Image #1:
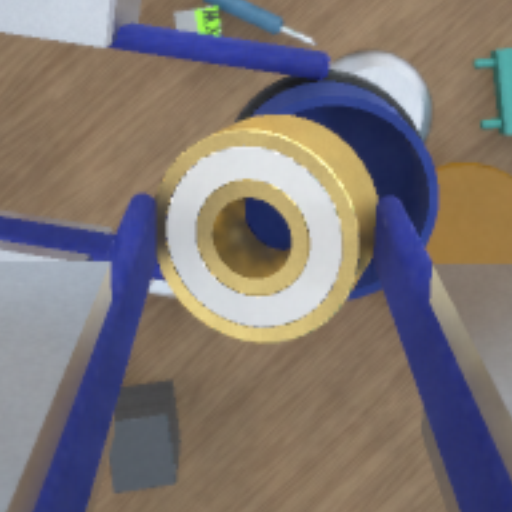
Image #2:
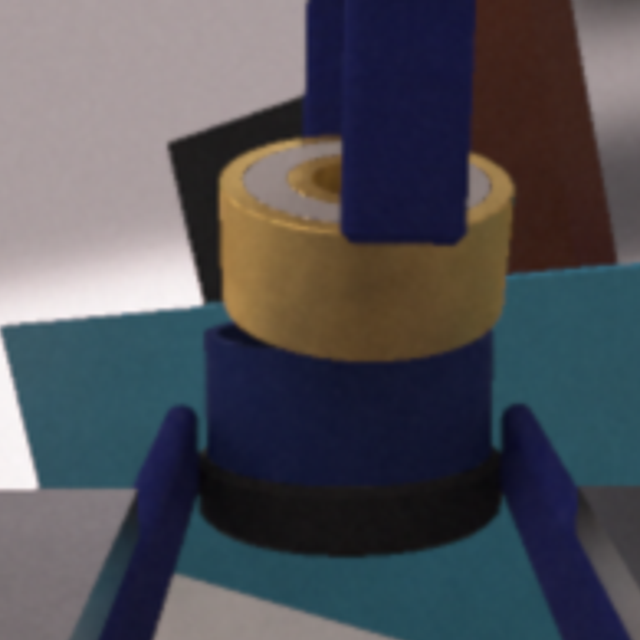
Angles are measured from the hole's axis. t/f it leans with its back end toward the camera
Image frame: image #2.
true
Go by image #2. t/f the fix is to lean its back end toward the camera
false
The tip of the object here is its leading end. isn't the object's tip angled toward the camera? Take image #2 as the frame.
no
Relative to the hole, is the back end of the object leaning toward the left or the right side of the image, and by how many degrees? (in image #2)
Toward the right side, 2 degrees
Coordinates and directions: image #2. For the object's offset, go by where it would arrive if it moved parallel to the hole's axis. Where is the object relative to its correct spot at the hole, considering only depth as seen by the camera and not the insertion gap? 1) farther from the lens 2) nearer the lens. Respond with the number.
2
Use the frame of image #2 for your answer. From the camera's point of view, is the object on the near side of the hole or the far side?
The near side.
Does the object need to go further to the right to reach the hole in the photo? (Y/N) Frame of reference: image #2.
N
